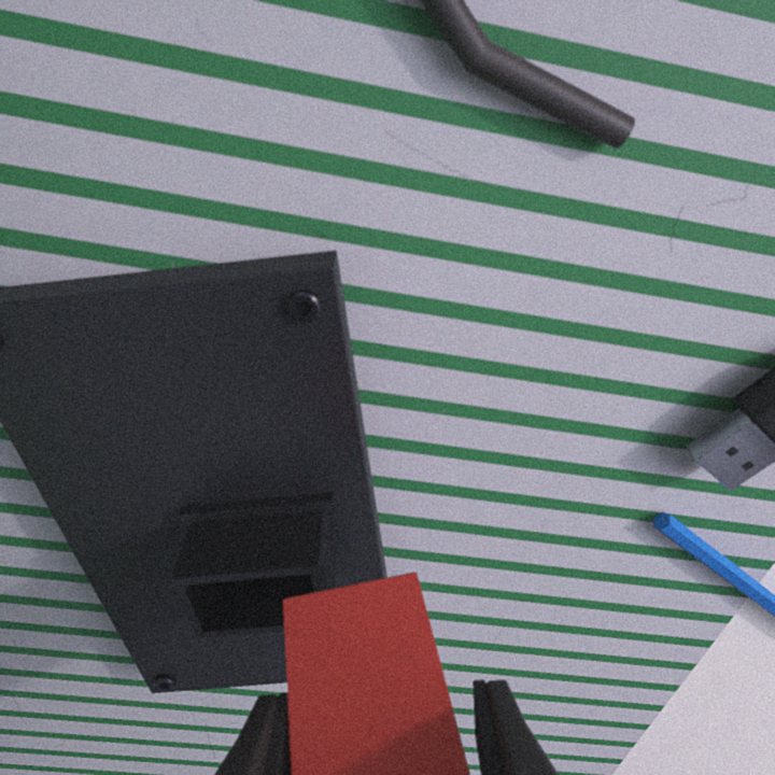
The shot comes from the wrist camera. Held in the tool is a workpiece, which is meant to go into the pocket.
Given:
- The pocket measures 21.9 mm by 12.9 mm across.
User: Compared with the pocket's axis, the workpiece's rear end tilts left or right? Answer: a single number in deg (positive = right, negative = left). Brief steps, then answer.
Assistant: Leading end at [354, 604]
20 mm back along its center line: [375, 737]
If it were straight, that would be at [350, 733]
The difference has a component of 26.8 px right
At about 7.6 px/mm, that's 26.8 / 7.6 = 3.5 mm
Its rear end leans asin(3.5 / 20) = 10° that way, so its leading end points left
Answer: 10

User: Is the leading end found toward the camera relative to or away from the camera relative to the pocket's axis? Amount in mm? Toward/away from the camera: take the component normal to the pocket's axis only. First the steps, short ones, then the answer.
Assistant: Leading end at [354, 604], pocket at [254, 604]
Gap along the axis ≈ 7.0 mm
Pushed straight in, it lands at [355, 569]
Its miss has a component of 43.7 px toward the camera
Scale that way ≈ 3.88 px/mm
Offset = 43.7 / 3.88 = 11.3 mm
Answer: Toward, 11.3 mm

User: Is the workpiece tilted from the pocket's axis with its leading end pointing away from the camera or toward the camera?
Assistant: Toward

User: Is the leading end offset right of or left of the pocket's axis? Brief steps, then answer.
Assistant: Leading end at [354, 604], pocket at [254, 604]
Gap along the axis ≈ 7.0 mm
Pushed straight in, it lands at [355, 569]
Its miss has a component of 95.8 px right
Scale that way ≈ 5.84 px/mm
Offset = 95.8 / 5.84 = 16.4 mm
Answer: Right
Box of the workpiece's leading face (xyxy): [287, 572, 415, 634]
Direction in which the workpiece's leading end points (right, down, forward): [-0.18, -0.60, 0.78]
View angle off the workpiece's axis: 57°
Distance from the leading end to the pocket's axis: 19.9 mm
